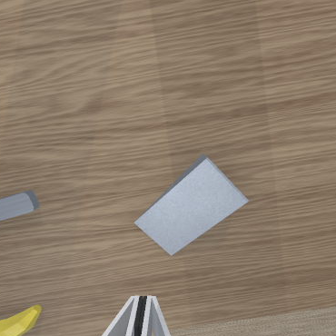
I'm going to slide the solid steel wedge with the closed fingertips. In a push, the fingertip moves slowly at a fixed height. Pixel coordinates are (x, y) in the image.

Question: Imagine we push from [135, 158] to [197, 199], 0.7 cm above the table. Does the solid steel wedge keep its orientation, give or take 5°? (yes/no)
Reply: yes
